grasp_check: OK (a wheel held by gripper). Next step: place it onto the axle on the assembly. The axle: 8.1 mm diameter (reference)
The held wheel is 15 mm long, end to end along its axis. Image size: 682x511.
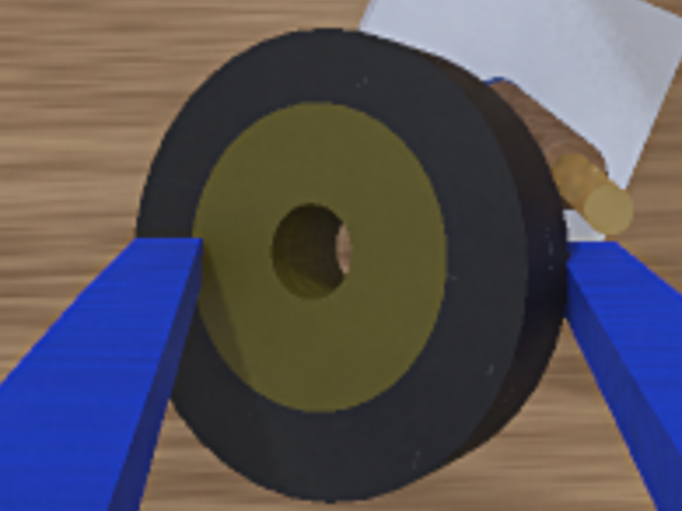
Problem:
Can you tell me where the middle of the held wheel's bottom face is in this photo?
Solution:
[372, 247]
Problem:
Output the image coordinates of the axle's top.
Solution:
[609, 210]
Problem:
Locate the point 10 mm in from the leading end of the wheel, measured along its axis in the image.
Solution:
[333, 250]
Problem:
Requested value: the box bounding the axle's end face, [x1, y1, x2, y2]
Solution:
[584, 185, 633, 235]
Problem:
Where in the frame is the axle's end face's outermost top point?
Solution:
[609, 185]
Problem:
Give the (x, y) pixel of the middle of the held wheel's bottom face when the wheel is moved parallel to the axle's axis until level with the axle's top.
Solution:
[360, 169]
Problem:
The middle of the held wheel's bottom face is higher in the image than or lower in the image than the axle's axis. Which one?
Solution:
higher
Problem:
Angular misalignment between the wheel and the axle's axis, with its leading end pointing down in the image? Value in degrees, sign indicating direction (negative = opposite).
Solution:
13
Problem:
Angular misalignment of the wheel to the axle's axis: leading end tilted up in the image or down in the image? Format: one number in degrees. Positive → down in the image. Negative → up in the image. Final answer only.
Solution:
13
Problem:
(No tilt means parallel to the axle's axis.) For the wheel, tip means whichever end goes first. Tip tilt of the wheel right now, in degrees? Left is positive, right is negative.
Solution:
-30°
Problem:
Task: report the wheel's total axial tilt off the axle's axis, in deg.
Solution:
33
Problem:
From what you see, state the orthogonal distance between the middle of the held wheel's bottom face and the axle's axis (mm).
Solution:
41
